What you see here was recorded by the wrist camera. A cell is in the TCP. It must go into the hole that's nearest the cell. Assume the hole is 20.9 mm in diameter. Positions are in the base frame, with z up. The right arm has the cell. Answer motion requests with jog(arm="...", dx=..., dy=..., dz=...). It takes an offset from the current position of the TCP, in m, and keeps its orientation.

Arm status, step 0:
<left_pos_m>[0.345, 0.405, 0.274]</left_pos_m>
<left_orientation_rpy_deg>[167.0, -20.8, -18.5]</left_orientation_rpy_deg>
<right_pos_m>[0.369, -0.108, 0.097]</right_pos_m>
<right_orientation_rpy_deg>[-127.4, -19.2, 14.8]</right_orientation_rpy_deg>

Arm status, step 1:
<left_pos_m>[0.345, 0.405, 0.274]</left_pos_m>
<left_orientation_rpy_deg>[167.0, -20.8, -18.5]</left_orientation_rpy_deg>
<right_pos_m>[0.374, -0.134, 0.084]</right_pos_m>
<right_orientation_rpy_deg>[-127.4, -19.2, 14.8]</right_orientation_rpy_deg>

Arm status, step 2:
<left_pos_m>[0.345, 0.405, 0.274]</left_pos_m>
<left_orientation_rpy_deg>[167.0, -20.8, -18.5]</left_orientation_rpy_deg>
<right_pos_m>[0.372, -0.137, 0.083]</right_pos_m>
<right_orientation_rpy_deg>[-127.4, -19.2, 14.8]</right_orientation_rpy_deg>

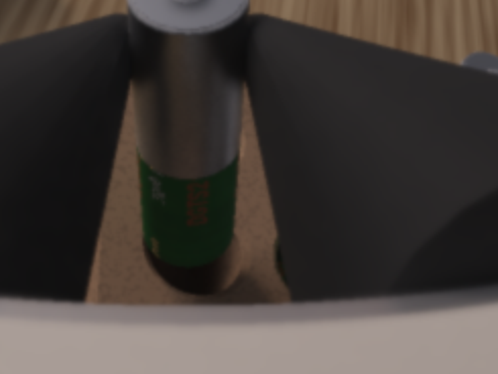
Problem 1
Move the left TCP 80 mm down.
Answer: jog(arm="left", dx=0.000, dy=0.000, dz=-0.080)
